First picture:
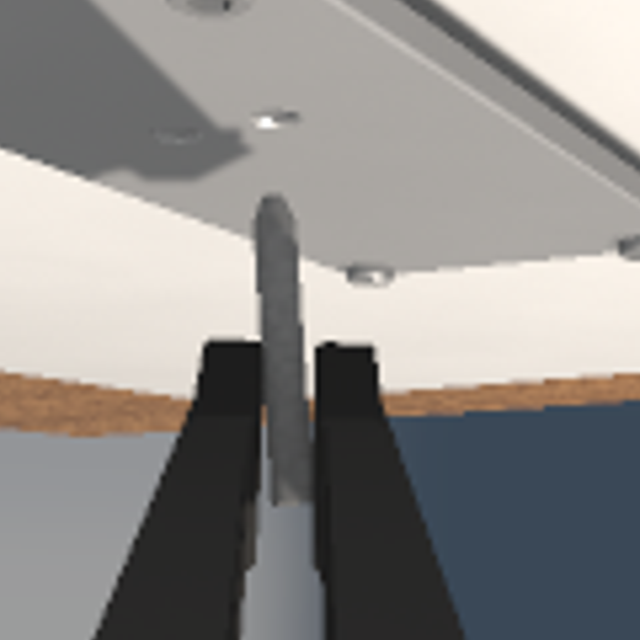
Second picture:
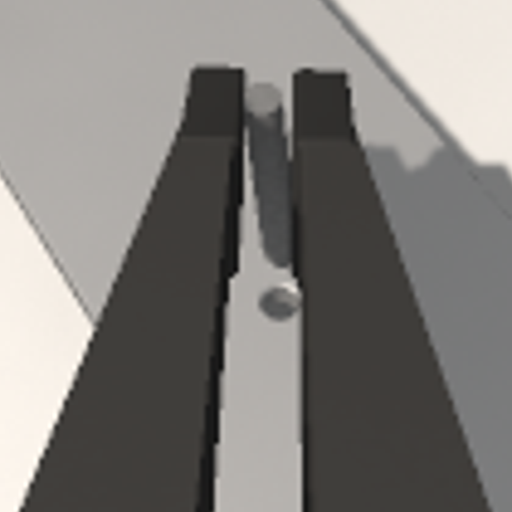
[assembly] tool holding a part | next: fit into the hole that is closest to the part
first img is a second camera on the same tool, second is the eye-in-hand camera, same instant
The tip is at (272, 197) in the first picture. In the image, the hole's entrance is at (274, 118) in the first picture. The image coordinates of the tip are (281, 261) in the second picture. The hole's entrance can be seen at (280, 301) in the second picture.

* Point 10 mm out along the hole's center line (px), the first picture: (271, 223)
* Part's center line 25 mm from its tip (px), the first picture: (290, 463)
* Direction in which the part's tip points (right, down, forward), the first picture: [-0.07, -0.99, 0.09]
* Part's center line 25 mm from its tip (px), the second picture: (264, 123)
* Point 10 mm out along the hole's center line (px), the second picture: (282, 255)
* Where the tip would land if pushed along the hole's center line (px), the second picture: (280, 294)
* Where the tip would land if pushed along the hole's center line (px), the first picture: (274, 121)
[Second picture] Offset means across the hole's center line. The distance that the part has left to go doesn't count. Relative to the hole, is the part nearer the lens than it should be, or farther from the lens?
Farther
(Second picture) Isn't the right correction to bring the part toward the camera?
Yes
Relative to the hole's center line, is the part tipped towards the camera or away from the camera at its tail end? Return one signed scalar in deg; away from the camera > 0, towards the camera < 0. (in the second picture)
+0.3
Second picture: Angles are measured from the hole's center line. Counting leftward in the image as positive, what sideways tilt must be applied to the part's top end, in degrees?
-5.3°
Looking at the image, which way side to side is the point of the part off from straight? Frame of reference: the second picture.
Right
